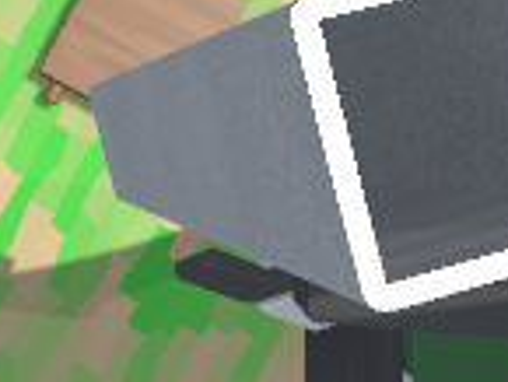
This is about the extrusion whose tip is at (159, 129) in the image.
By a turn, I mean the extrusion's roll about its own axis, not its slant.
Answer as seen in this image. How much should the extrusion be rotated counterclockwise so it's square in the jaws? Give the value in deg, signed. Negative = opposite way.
-15
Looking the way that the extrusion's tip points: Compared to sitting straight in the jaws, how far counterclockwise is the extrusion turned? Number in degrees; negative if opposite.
15
